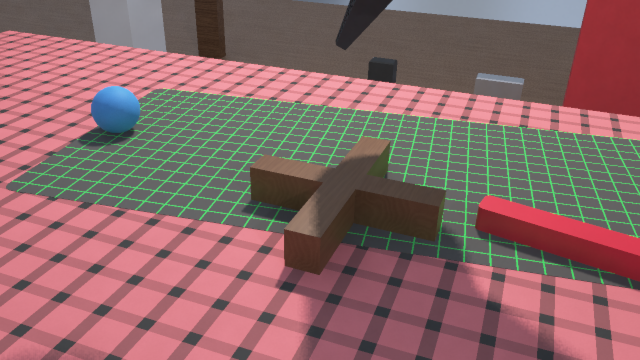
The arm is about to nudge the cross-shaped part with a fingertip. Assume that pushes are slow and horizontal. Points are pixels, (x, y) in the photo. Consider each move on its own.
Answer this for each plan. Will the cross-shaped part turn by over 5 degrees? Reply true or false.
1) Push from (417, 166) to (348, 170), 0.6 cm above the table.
true
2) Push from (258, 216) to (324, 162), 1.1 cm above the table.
true
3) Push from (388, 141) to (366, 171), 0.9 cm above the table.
false
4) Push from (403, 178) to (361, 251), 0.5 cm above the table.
true
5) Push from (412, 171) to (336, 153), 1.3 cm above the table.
true
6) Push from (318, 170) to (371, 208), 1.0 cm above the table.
true
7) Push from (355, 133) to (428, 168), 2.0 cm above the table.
true
